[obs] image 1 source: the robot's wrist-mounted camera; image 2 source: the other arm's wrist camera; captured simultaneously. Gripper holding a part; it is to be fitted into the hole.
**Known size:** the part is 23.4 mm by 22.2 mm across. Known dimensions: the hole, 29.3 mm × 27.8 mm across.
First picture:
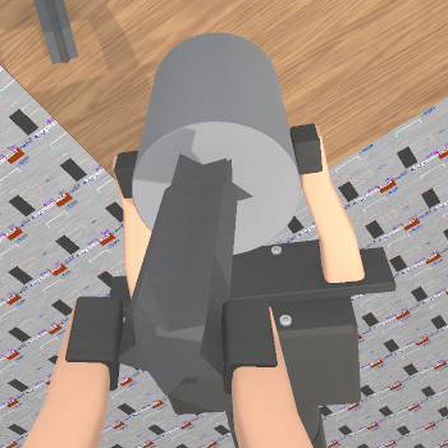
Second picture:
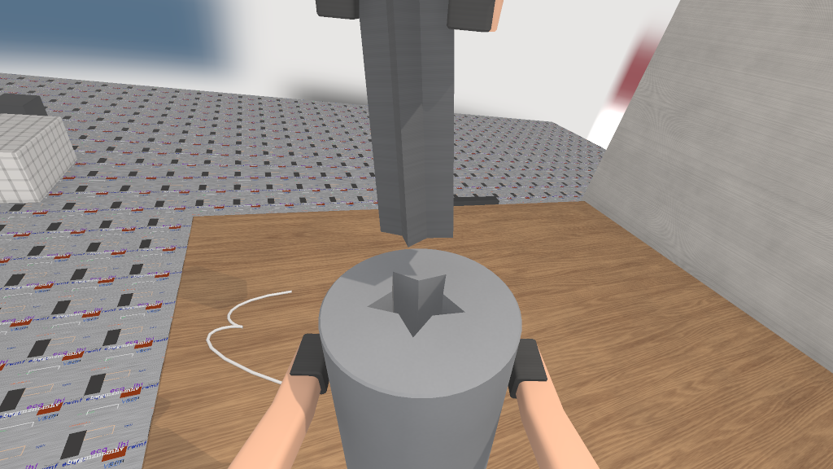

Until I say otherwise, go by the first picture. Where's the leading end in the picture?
(201, 183)

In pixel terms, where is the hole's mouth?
(210, 190)

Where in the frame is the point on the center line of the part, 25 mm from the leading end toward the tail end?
(192, 230)

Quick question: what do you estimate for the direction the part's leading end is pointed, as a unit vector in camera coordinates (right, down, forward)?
[0.15, -0.46, 0.88]

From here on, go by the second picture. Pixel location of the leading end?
(419, 229)

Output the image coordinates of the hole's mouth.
(416, 298)

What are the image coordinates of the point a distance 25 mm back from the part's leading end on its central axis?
(415, 150)

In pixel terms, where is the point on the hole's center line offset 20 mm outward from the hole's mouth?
(418, 244)

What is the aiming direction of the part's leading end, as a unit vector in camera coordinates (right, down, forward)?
[0.03, 0.89, 0.45]

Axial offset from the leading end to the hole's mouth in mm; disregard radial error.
15.7 mm

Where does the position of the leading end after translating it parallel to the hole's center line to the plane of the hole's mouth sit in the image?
(418, 268)

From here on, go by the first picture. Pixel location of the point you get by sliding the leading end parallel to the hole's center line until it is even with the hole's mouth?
(202, 155)

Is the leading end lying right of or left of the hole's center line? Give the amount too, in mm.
3.0 mm left

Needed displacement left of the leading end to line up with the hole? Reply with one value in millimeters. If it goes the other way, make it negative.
-3.0

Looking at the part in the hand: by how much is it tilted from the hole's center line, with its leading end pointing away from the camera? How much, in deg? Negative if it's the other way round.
+6

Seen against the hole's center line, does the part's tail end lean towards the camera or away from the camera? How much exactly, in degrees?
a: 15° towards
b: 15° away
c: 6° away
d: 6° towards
d

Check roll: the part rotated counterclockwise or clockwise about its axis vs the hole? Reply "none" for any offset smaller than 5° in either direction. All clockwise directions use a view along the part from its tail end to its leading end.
Clockwise

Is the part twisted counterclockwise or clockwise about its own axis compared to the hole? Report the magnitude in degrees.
11° clockwise

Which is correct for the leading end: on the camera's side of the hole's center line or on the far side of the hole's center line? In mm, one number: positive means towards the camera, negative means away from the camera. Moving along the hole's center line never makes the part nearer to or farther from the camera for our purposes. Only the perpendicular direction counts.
+14.6

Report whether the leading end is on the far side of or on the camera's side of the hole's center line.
Camera's side

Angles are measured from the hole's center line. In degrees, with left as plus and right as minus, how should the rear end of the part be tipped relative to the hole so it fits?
-5°

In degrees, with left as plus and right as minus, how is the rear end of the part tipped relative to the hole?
+5°

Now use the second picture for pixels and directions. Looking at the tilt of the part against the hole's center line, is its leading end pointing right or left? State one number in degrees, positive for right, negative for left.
+3

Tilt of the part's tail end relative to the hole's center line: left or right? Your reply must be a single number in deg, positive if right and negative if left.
-3

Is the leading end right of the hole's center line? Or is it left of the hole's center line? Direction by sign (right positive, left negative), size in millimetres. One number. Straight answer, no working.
+0.3
